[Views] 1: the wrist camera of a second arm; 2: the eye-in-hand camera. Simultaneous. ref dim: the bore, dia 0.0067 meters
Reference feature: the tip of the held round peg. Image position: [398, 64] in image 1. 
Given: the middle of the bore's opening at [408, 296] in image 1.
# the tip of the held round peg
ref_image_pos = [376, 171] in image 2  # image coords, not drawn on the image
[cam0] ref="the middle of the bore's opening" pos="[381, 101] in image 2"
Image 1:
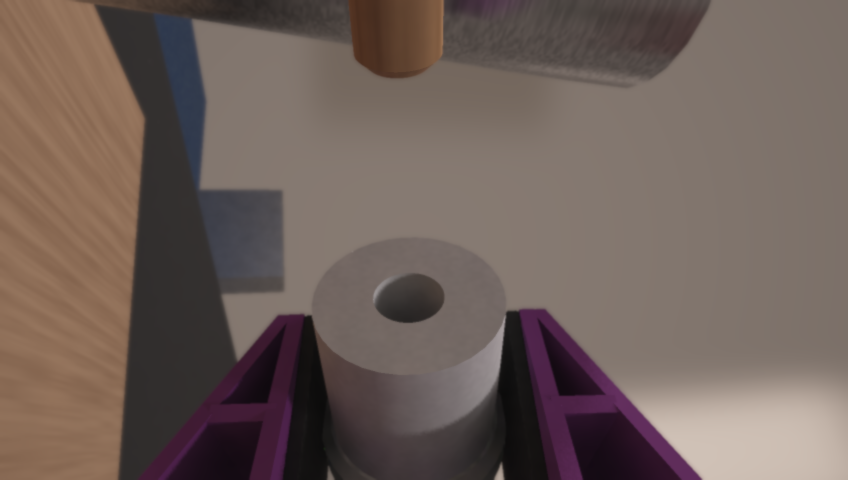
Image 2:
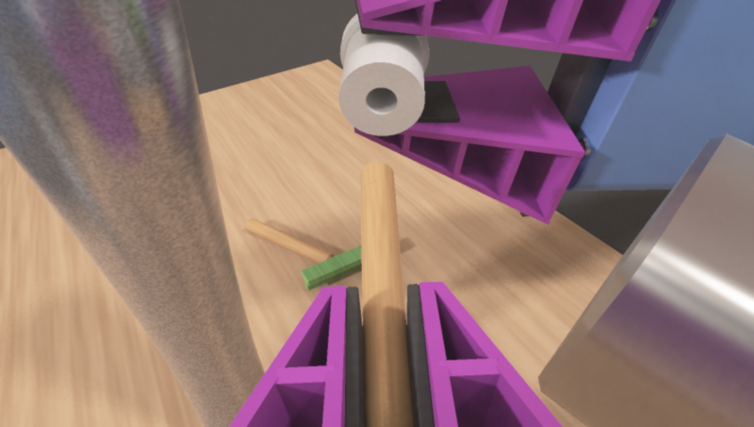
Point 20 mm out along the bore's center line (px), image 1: [400, 95]
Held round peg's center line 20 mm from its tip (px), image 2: [381, 258]
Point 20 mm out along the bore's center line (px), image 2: [377, 162]
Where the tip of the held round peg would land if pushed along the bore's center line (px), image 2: [381, 101]
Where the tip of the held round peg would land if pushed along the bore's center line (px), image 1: [408, 297]

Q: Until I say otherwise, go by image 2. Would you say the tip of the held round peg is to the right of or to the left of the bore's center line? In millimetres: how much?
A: 0 mm

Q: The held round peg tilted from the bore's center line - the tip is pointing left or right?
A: Left
